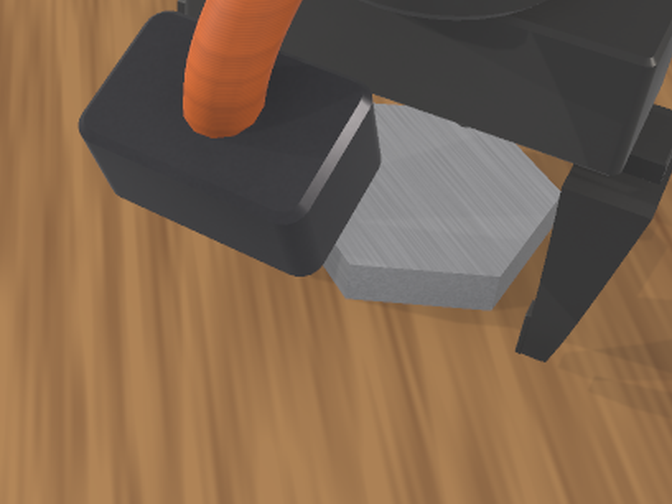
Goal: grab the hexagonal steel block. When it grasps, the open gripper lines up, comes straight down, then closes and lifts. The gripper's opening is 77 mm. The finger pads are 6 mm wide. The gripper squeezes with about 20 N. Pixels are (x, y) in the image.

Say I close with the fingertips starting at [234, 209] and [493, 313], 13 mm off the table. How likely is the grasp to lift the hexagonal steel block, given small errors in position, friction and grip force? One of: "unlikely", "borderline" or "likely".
unlikely
